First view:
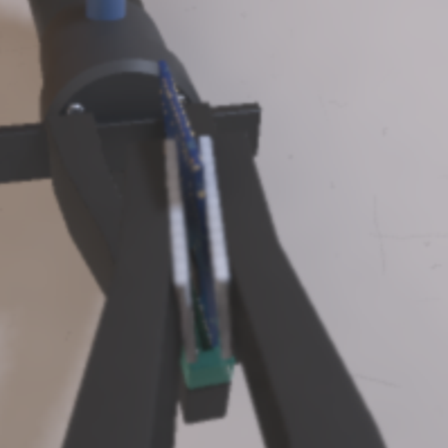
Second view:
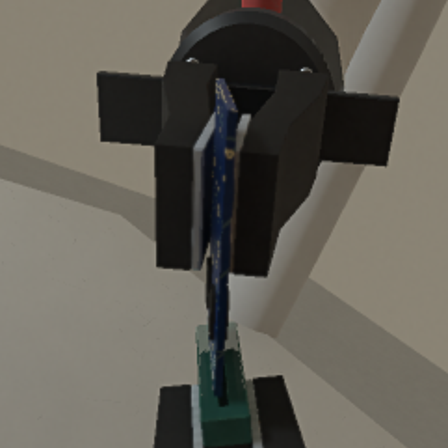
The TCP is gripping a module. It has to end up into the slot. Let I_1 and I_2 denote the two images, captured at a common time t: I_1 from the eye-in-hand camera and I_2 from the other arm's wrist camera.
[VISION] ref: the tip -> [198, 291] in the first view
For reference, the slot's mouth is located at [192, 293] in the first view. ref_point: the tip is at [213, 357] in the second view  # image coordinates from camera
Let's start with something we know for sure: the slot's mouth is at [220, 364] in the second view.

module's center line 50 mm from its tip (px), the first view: [180, 123]
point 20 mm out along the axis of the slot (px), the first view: [197, 233]
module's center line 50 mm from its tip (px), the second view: [224, 113]
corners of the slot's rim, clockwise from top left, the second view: [212, 331], [220, 330], [228, 405], [219, 406]
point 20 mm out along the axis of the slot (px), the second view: [211, 281]
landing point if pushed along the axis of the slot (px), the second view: [214, 363]
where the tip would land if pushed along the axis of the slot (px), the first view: [198, 295]
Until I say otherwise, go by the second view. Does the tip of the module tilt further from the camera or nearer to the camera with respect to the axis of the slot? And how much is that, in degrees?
0 degrees
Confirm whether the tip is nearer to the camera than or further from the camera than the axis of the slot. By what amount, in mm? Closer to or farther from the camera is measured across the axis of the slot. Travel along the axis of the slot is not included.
further, 0.8 mm
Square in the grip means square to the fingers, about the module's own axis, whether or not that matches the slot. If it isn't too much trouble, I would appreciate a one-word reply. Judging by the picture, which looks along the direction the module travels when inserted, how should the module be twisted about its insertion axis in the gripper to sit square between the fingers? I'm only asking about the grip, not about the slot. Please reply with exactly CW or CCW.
CW
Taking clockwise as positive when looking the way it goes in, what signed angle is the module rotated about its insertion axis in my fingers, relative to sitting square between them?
-9°
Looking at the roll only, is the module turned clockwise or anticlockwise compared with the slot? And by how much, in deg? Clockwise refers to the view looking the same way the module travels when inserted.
0 degrees
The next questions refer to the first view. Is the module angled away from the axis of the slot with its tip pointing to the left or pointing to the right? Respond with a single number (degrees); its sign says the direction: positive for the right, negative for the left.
+7
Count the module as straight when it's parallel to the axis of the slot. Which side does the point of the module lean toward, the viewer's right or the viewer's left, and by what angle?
The viewer's right, 7°
